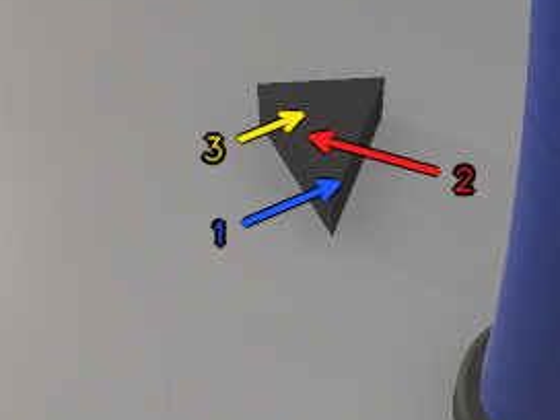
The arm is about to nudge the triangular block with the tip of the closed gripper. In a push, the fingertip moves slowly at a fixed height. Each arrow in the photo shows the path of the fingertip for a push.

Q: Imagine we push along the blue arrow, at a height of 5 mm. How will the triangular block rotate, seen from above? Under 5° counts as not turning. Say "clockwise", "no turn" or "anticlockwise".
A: anticlockwise
